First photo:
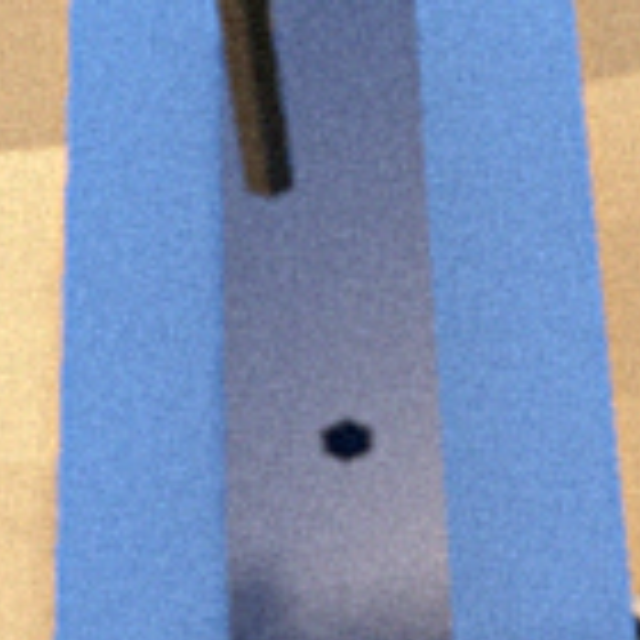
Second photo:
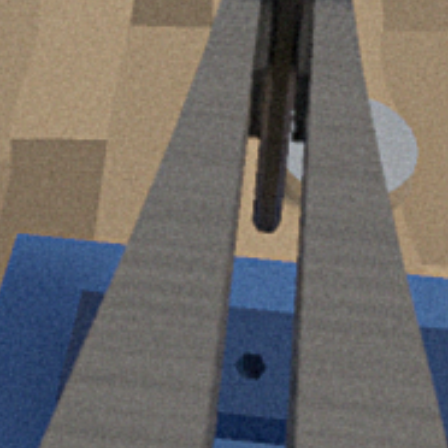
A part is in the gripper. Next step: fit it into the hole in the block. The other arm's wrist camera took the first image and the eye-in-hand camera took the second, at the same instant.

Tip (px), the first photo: [270, 182]
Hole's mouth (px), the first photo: [347, 440]
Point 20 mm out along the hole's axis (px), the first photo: [327, 251]
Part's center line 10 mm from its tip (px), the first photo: [253, 66]
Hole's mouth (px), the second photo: [250, 366]
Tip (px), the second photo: [266, 224]
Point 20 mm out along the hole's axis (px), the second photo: [258, 276]
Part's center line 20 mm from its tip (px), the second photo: [276, 113]
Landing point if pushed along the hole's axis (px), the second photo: [255, 344]
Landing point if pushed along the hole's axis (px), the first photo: [302, 438]
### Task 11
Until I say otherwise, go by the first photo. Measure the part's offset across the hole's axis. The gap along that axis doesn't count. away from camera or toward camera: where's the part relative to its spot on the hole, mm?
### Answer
away from camera, 0.7 mm
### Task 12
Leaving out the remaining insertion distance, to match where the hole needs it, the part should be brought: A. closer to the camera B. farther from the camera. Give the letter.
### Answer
A
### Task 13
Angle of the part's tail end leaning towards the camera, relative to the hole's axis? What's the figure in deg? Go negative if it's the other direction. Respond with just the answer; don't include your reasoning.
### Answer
-1
